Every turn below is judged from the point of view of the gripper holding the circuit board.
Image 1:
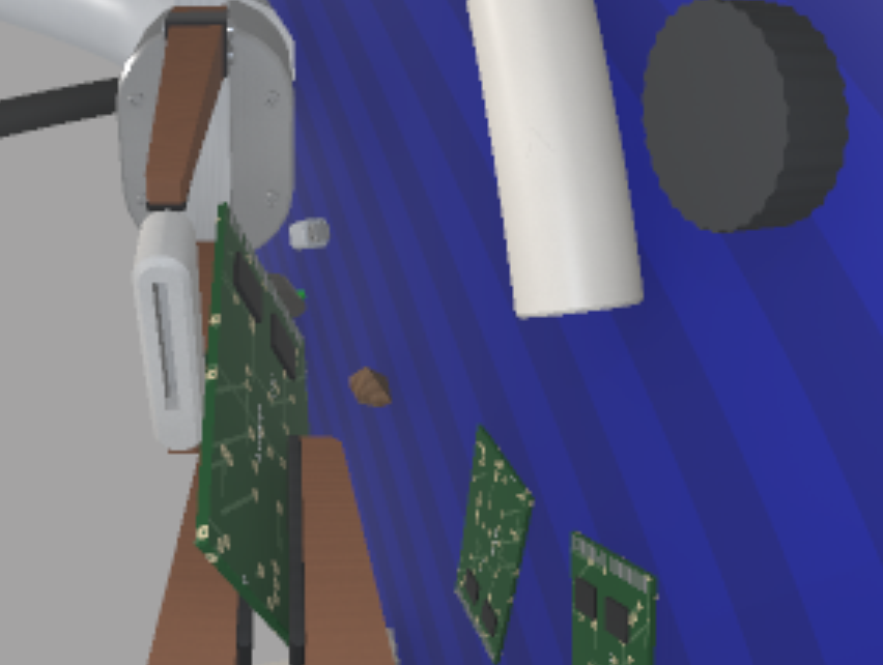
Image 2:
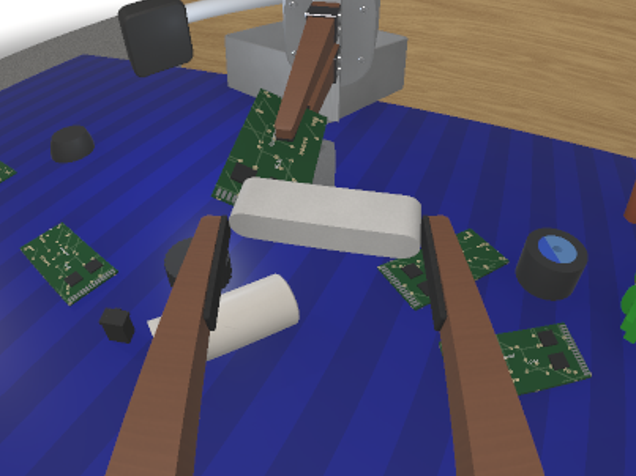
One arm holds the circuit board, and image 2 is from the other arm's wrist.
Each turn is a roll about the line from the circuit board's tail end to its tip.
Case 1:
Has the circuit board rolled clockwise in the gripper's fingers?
no
